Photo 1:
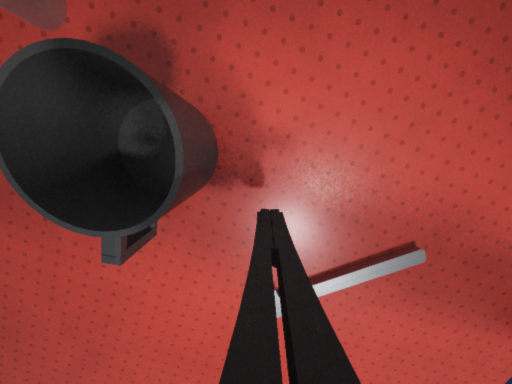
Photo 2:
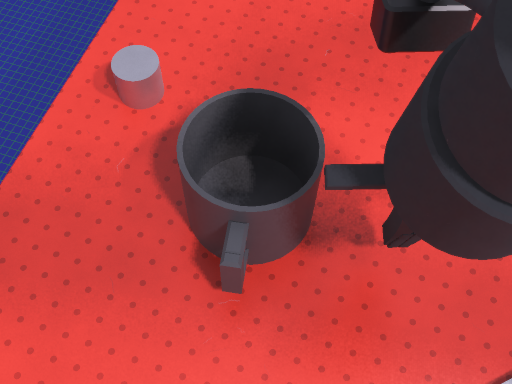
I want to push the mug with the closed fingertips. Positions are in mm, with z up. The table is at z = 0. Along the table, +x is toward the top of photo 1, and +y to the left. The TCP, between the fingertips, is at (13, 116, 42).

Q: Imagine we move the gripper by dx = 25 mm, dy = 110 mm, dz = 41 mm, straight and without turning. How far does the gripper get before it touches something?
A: About 51 mm
